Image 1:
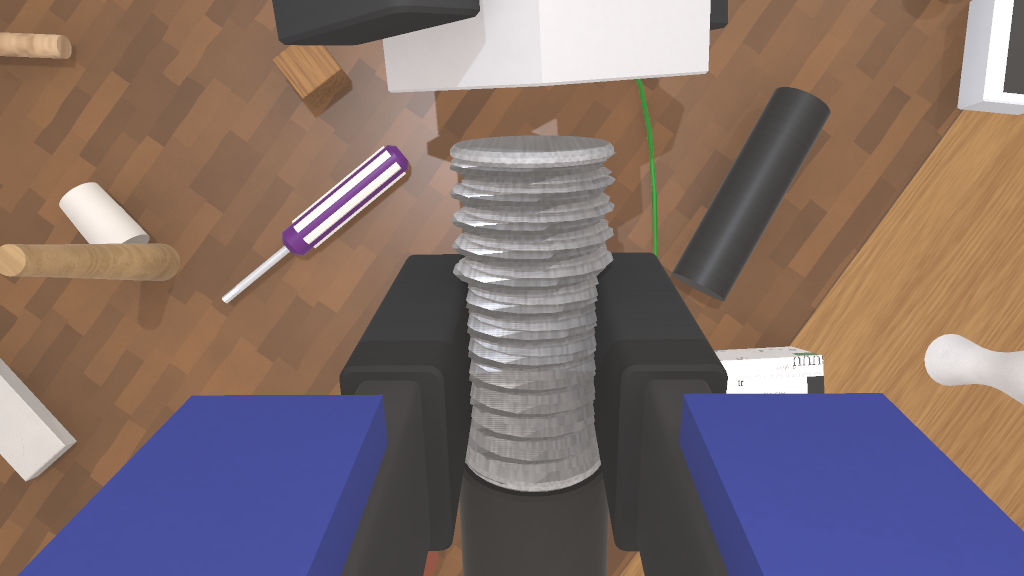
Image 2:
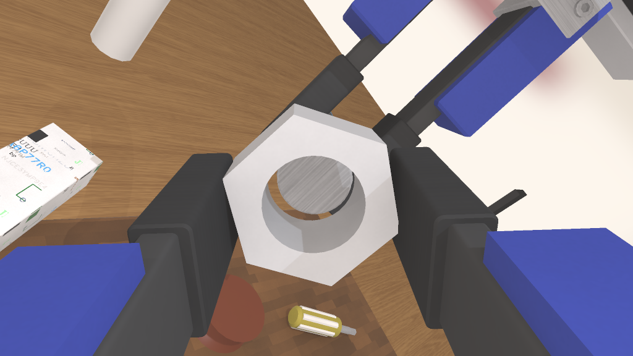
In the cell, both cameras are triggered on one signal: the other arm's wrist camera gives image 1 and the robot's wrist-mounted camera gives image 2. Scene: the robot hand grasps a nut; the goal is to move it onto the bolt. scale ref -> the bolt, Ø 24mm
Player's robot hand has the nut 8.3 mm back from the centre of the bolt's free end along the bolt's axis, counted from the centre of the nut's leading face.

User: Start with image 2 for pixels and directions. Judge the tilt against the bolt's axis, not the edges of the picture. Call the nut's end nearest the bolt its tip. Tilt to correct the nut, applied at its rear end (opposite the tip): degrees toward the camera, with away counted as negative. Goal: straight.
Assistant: 2°

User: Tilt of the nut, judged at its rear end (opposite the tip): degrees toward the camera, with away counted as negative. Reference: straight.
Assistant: -2°

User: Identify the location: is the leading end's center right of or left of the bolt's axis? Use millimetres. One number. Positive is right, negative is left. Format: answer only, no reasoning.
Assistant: -1

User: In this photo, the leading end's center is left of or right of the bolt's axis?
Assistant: left

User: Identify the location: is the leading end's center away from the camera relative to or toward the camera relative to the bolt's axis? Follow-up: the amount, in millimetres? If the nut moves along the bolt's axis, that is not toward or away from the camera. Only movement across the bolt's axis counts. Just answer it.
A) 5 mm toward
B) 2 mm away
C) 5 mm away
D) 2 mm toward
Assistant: D

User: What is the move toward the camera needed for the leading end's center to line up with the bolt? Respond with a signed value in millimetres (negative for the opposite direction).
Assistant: -2

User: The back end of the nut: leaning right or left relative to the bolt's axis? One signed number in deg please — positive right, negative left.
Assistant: 2

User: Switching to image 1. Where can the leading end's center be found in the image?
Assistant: [547, 81]

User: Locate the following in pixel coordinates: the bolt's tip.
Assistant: [531, 143]

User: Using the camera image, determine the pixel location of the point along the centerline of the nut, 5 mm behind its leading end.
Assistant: [545, 42]

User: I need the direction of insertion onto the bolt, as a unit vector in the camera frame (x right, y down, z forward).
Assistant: [0.02, 0.95, 0.32]

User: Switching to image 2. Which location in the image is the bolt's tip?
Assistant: [314, 179]

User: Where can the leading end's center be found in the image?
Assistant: [311, 180]

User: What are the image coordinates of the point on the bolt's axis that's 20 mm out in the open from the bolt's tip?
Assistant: [315, 200]

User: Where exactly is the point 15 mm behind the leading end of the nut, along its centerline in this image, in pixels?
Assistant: [313, 198]

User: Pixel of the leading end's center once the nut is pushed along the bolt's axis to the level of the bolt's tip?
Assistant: [311, 173]

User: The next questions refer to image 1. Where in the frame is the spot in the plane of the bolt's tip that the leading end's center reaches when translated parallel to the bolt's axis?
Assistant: [547, 143]
